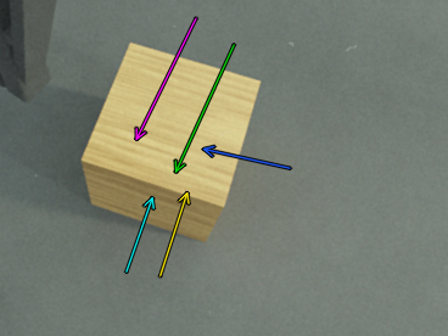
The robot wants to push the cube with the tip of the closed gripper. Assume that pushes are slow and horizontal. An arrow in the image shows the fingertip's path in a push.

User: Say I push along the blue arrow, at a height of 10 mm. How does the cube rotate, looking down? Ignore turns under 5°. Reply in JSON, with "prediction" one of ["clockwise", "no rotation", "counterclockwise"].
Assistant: {"prediction": "counterclockwise"}
